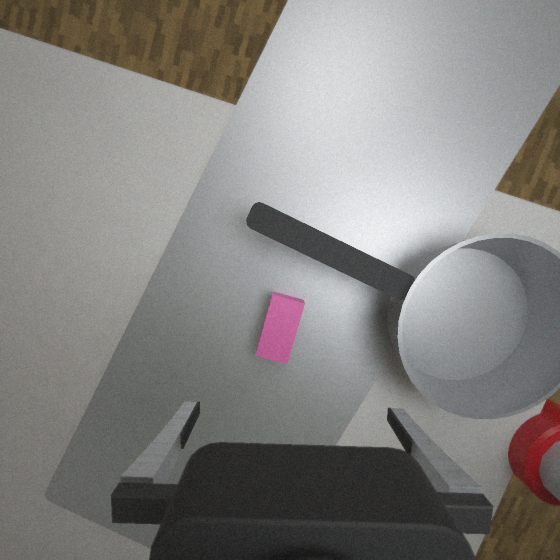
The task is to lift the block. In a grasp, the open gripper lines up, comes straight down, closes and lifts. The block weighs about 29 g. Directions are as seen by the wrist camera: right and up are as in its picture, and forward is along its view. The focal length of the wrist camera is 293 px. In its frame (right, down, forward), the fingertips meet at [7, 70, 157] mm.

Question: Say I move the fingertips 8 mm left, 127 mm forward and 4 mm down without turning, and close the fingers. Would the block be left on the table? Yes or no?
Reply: Yes

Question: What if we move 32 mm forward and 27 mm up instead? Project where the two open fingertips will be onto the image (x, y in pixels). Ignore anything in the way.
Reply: [213, 343] and [368, 348]

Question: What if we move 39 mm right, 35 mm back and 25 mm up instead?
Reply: [271, 385] and [513, 392]

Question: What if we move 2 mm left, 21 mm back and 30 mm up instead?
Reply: [182, 363] and [399, 370]

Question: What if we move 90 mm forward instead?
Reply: [229, 360] and [348, 364]
